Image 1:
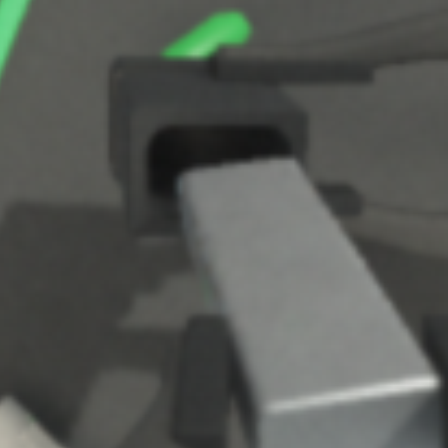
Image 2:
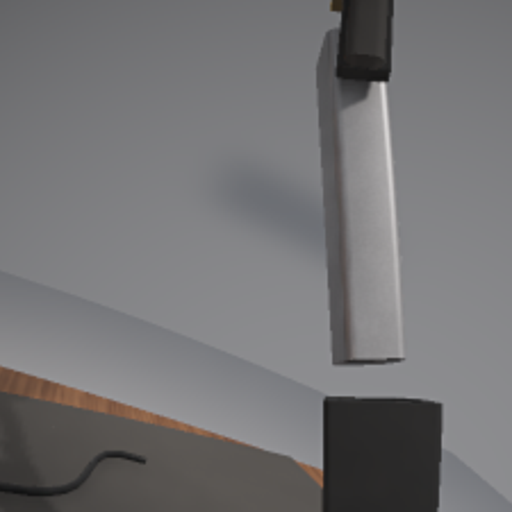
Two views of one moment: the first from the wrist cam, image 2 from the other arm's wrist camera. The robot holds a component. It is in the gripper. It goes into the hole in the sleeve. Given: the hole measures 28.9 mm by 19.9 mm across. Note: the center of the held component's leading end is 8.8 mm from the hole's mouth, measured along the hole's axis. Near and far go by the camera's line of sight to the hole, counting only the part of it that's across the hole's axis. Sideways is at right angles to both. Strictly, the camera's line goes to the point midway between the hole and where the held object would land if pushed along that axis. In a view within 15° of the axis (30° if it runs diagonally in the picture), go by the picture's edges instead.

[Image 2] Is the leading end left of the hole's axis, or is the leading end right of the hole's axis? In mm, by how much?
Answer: 2.7 mm left

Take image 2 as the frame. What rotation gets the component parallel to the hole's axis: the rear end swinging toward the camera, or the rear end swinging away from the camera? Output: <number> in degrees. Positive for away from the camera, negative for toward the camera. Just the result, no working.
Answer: 0

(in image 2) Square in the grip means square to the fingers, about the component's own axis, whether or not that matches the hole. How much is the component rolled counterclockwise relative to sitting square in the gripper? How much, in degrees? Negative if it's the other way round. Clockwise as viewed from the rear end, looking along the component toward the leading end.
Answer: 5

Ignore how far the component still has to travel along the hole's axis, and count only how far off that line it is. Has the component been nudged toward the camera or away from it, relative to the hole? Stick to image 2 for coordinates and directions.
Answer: Toward it

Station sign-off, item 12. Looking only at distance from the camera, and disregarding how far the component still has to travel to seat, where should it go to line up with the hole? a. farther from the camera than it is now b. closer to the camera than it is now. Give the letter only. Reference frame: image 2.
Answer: a

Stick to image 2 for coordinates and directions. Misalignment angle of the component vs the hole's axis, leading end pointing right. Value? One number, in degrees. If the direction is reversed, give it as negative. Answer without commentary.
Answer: 3

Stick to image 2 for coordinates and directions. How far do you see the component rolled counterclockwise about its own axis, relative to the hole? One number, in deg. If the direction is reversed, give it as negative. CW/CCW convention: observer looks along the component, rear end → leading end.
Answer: 9
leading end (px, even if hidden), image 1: [240, 198]
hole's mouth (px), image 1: [218, 172]
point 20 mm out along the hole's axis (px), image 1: [233, 199]
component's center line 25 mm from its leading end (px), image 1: [262, 245]
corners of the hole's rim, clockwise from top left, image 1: [146, 124], [292, 125], [286, 220], [145, 220]
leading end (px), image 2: [367, 363]
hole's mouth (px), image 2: [377, 399]
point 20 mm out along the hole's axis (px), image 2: [378, 320]
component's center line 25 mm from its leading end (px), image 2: [362, 264]
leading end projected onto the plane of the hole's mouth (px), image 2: [366, 399]
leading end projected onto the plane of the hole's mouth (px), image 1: [234, 186]

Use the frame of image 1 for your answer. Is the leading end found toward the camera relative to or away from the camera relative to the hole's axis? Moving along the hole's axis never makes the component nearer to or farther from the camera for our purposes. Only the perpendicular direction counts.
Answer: away
